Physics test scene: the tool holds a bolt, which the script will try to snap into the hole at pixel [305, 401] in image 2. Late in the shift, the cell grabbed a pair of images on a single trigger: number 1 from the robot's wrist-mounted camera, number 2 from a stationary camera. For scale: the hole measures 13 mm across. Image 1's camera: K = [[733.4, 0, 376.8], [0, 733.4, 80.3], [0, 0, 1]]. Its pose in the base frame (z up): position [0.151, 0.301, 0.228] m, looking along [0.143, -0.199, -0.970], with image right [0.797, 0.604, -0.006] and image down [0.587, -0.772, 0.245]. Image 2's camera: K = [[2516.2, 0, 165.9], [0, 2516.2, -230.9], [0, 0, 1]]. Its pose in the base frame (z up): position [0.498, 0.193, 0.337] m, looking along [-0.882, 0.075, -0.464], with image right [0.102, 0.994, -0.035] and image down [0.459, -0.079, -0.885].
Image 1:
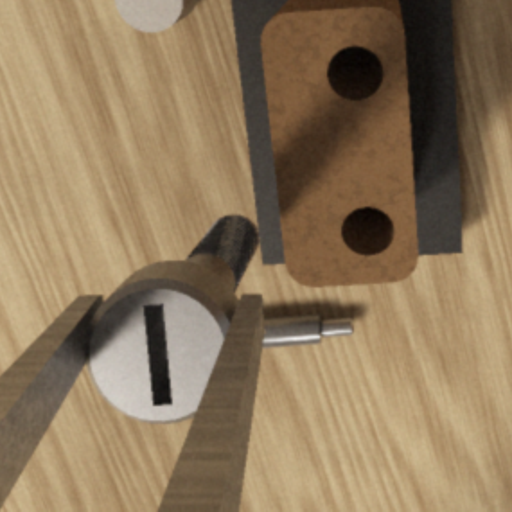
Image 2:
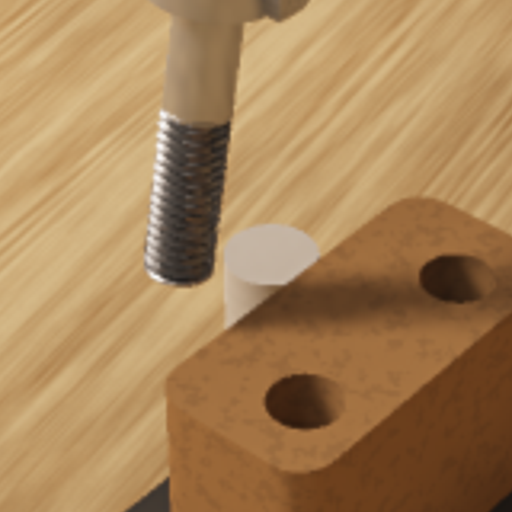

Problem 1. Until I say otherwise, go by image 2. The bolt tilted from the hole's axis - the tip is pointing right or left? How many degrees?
Left, 8°

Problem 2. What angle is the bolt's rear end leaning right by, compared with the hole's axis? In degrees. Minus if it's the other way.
+8

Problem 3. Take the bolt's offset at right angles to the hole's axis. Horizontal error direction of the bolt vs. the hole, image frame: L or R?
L

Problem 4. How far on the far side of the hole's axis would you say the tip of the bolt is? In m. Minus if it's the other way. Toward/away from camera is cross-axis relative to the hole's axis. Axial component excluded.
+0.024

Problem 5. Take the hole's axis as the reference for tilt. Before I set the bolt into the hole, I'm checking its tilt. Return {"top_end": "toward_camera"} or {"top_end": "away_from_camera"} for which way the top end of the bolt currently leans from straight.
{"top_end": "away_from_camera"}

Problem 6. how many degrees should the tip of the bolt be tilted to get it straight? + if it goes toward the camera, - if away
-6°

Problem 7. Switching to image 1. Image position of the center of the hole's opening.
(367,231)

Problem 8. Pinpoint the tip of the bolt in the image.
(234,238)

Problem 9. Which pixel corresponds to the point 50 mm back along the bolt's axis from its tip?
(177,325)

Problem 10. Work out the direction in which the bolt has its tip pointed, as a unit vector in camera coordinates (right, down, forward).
[-0.01, -0.07, 1.00]

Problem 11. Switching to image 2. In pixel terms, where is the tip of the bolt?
(178,269)

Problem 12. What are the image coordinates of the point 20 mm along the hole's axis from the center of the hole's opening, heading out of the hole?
(303,301)

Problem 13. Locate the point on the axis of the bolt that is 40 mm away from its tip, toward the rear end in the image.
(204,54)

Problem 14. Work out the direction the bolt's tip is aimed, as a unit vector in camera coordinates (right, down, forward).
[-0.10, 0.93, 0.36]

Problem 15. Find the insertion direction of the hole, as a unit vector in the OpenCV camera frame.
[0.04, 0.88, 0.46]

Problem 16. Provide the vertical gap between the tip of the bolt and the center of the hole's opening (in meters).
0.008 m

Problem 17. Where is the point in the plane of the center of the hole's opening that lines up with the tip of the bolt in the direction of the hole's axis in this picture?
(179,305)

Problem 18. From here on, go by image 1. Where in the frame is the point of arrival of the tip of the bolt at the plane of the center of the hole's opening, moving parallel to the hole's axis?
(240,223)
